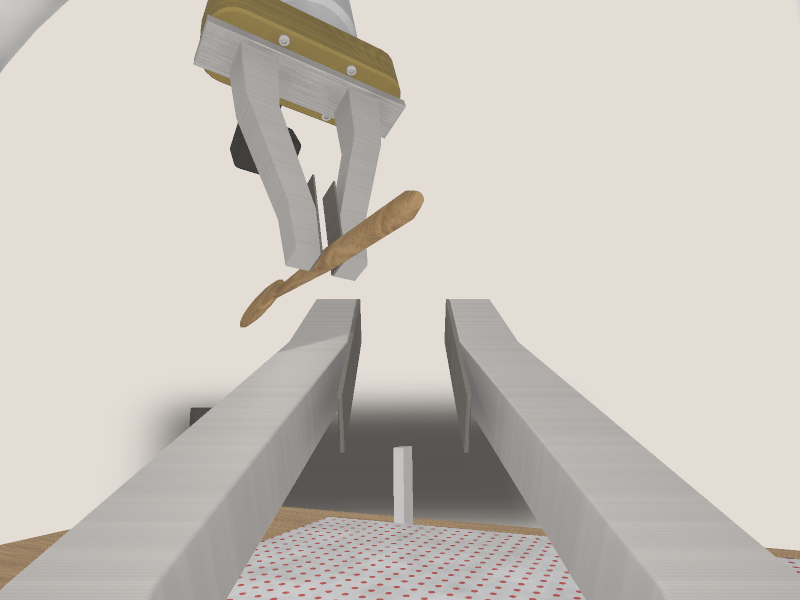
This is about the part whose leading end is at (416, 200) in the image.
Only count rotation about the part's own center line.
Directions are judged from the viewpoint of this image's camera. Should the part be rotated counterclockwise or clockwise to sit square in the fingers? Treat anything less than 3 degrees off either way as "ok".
Counterclockwise

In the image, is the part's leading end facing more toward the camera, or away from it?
Toward

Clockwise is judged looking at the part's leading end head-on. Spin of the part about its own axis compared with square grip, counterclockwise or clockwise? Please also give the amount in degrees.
29 degrees clockwise
